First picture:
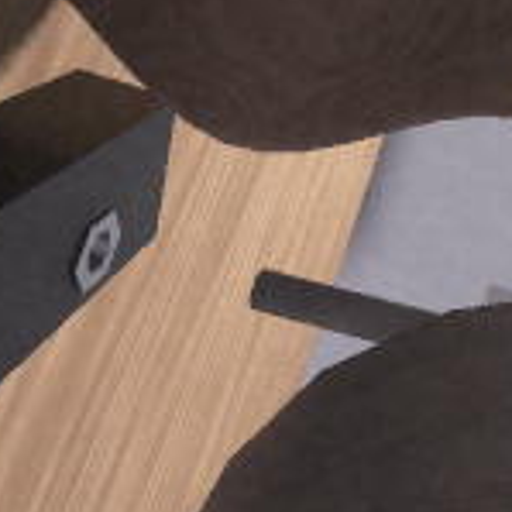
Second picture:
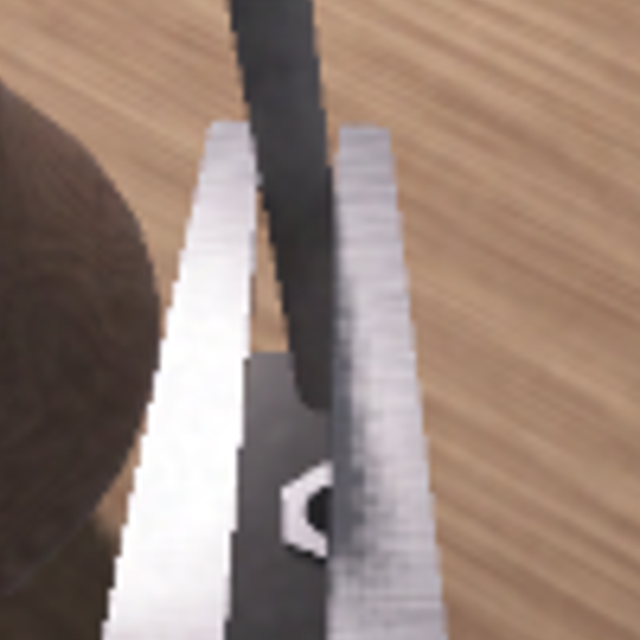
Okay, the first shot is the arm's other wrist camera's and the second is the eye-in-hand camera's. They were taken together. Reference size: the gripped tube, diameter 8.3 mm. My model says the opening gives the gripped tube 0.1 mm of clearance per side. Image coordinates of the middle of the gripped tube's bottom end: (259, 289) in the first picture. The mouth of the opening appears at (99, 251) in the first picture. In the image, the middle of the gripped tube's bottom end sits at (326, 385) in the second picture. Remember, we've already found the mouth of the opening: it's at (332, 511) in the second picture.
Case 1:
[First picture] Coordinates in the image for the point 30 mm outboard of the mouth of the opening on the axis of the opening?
(246, 297)
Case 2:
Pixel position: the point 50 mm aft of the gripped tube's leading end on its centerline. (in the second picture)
(294, 173)
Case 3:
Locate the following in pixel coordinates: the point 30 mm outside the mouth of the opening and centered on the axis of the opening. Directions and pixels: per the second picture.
(342, 395)
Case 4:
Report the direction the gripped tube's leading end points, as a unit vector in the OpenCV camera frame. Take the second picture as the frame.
[0.04, 0.67, 0.74]
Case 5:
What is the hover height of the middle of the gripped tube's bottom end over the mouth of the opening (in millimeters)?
31.9 mm
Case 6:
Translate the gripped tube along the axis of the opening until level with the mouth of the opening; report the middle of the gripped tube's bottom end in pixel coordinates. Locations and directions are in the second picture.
(316, 509)
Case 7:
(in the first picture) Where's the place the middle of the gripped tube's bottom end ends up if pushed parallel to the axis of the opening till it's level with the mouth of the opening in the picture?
(101, 240)
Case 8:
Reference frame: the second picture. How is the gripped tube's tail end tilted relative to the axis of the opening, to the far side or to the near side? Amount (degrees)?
Near side, 8 degrees
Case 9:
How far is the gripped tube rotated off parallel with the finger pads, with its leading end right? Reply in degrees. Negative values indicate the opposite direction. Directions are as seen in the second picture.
6
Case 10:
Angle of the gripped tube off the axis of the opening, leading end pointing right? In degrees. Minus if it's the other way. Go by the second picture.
6
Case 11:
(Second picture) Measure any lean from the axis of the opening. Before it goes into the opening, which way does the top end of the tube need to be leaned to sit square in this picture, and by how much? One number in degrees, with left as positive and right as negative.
-6°
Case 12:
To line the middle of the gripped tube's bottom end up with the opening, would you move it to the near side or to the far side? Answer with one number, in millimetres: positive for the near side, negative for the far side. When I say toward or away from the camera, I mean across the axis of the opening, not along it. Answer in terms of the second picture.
0.1
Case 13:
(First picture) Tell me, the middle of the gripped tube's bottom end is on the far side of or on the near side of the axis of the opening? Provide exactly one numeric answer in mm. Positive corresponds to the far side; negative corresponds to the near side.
-0.9
